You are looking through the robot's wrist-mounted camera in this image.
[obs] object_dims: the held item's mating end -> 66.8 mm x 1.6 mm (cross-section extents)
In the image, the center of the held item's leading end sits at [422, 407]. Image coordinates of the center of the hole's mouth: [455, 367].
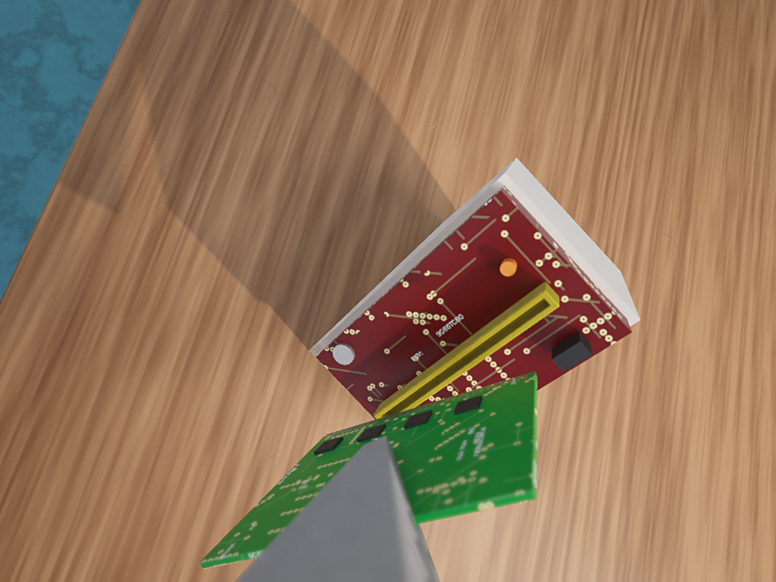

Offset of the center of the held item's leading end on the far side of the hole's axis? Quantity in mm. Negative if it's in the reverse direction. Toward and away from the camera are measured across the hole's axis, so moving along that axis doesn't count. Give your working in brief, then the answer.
Leading end at [422, 407], hole at [455, 367]
Gap along the axis ≈ 12.3 mm
Pushed straight in, it lands at [432, 385]
Its miss has a component of 25.9 px to the far side
Scale that way ≈ 2.76 px/mm
Offset = 25.9 / 2.76 = 9.4 mm
Answer: +9.4
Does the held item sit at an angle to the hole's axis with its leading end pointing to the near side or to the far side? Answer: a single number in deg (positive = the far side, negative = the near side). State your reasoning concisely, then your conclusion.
If it were straight, the held item would be seen about 37° from end-on
It's seen about 26° from end-on
Its tail end leans 37 - 26 = 11° to the near side, so its leading end points to the far side
Answer: +11
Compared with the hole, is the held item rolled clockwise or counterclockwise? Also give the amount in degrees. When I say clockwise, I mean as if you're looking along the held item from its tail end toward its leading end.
Clockwise, 19 degrees
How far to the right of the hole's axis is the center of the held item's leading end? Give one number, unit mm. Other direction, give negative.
-4.4
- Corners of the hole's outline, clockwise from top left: [380, 416], [542, 299], [549, 306], [385, 422]
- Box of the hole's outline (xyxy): [380, 299, 549, 422]
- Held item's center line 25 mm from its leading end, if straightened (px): [397, 465]
